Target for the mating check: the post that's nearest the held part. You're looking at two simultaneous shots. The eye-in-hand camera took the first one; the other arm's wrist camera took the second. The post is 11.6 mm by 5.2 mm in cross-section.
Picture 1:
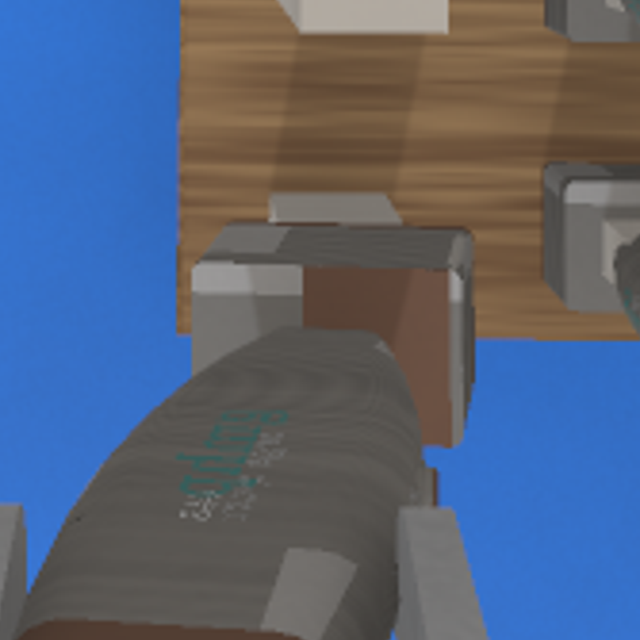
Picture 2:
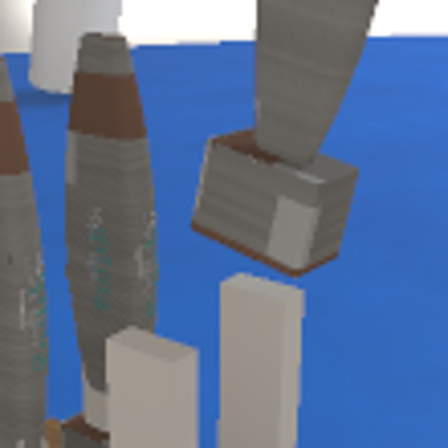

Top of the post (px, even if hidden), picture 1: (371, 324)
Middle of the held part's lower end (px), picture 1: (348, 303)
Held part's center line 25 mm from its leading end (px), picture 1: (303, 402)
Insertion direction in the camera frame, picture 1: [0.00, 0.02, 1.00]
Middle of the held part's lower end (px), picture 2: (263, 244)
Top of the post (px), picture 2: (261, 286)
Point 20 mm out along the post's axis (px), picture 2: (263, 156)
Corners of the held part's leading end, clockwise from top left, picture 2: (187, 229), (235, 212), (339, 258), (295, 280)
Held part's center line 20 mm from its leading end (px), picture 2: (292, 111)
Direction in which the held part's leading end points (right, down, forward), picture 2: [-0.15, 0.92, 0.37]
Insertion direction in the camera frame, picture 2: [0.03, 0.96, 0.29]
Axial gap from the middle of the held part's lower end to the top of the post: 8.1 mm
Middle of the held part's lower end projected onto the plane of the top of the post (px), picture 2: (262, 296)
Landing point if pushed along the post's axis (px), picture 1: (340, 282)

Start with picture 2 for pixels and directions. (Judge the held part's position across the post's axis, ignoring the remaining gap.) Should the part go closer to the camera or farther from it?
Farther

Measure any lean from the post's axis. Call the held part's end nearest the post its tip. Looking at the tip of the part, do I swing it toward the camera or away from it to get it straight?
Toward

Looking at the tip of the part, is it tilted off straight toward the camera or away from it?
Away

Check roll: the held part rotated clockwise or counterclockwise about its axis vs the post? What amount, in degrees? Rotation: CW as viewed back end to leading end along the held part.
1.3° counterclockwise

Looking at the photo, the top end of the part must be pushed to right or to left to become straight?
left

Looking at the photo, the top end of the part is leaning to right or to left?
right
